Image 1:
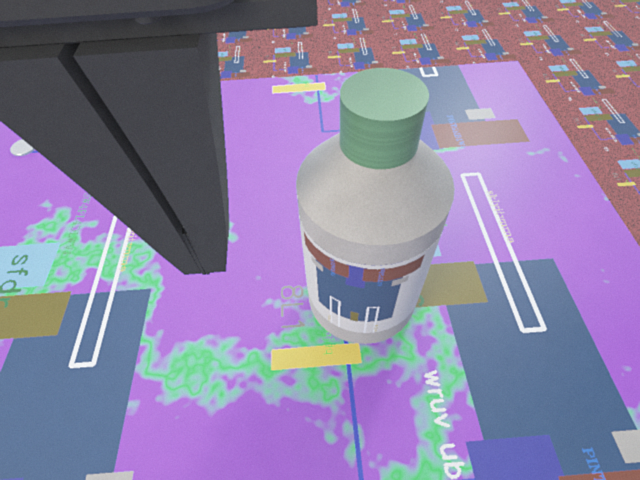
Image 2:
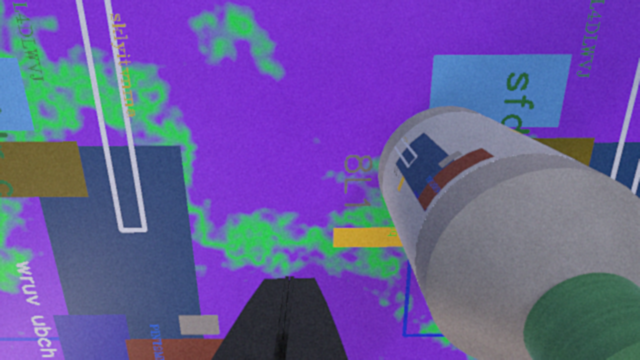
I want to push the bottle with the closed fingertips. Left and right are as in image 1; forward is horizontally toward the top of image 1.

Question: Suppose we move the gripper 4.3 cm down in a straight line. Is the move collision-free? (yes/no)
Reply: yes
